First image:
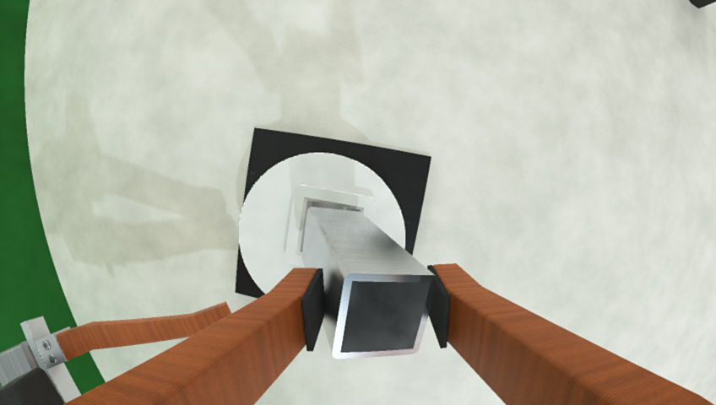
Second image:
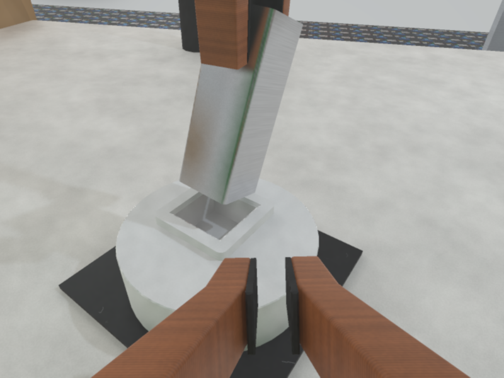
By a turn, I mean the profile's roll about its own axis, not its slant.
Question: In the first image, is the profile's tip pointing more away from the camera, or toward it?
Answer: Away

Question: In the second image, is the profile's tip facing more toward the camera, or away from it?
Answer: Away

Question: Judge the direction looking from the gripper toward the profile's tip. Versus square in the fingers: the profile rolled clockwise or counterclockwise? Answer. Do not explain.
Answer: Clockwise
